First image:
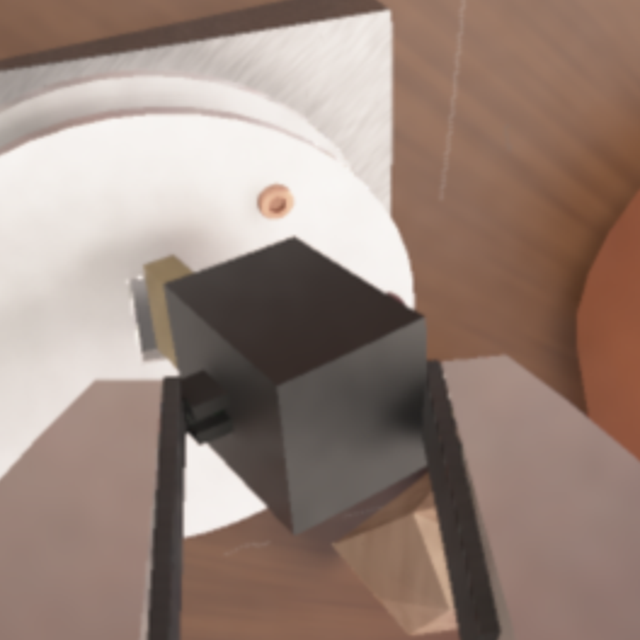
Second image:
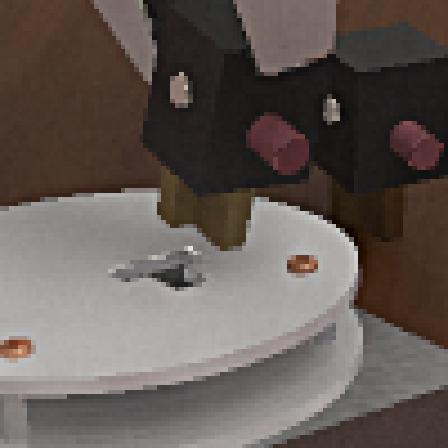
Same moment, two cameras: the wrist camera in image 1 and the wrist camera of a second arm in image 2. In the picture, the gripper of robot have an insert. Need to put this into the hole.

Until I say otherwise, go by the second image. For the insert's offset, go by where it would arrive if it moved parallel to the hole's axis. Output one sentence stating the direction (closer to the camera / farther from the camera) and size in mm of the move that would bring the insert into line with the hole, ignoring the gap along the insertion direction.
Move it 3 mm closer to the camera.

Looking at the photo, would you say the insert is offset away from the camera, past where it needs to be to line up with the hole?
Yes

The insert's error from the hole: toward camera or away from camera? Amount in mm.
Away from camera, 3 mm.

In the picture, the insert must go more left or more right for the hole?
More left

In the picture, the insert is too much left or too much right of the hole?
Too much right

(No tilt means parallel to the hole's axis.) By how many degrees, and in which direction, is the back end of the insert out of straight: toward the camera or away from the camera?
10°, toward the camera

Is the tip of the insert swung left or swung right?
It's swung left.

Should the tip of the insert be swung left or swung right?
It should be swung right.
